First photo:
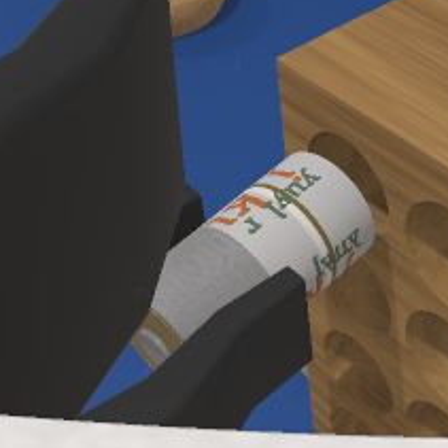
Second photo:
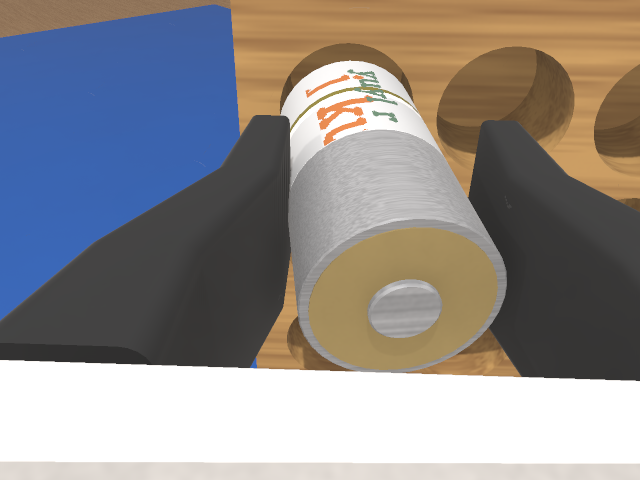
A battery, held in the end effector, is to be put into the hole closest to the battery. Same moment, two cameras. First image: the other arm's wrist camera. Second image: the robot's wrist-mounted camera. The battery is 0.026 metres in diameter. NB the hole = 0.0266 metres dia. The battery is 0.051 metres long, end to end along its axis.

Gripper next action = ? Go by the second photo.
Swing the battery's rear end 8° to the left and 3° nearer to the camera, pivoting on its tip. Move the battery 1.1 mm nearer to the camera. Then slide it straight in.
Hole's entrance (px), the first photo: [347, 187]
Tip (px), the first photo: [329, 202]
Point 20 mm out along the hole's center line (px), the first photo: [274, 231]
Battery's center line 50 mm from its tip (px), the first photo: [158, 346]
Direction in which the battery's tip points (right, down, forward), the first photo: [0.64, -0.55, 0.54]
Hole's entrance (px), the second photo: [346, 111]
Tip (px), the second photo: [346, 126]
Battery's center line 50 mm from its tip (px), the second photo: [403, 306]
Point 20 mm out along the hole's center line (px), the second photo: [346, 154]
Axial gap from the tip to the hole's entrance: 5.2 mm
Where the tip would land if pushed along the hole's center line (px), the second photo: [346, 116]
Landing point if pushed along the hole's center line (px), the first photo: [347, 191]
